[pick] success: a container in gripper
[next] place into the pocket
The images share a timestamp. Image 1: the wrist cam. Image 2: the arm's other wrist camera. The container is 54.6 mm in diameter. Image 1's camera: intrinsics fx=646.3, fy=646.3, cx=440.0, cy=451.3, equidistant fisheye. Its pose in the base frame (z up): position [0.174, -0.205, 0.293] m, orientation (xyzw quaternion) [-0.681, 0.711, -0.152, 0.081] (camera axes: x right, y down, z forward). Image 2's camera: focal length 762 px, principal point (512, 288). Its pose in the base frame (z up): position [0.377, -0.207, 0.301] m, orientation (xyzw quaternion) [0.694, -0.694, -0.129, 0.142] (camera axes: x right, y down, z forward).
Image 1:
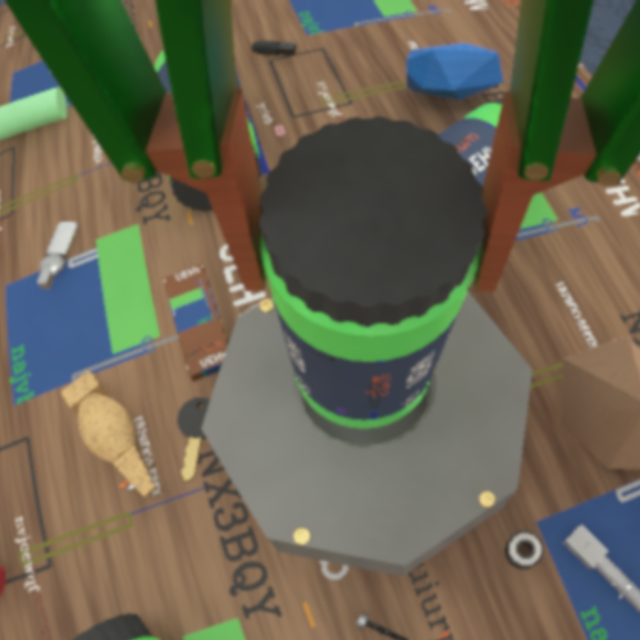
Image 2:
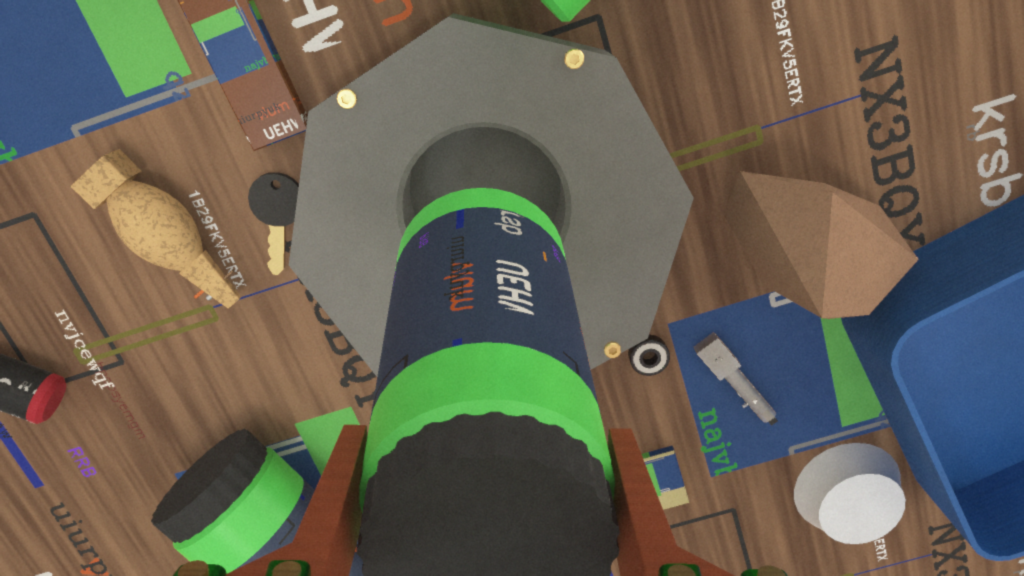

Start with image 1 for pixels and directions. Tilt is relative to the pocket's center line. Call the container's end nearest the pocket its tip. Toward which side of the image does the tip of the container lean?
Left
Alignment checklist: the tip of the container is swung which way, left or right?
left
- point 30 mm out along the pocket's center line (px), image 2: (482, 235)
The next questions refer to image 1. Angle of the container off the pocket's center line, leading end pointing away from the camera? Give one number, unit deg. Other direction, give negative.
9
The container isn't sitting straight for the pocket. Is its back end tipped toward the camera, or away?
Toward
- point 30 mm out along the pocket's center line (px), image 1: (364, 348)
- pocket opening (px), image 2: (484, 210)
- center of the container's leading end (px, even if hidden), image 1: (363, 361)
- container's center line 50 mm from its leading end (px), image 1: (366, 314)
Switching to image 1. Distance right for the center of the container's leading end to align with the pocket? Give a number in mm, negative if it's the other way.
1
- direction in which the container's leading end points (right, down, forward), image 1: [-0.13, 0.17, 0.98]
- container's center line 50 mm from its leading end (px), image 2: (483, 350)
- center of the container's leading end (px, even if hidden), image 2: (481, 261)
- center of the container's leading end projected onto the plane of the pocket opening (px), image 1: (364, 396)
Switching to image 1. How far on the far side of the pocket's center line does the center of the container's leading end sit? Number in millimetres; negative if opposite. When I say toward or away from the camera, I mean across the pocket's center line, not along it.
-8
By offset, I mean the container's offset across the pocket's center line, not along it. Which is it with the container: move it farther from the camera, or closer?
Move it farther from the camera, 8 mm.
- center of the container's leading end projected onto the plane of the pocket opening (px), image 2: (483, 230)
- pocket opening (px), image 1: (365, 380)
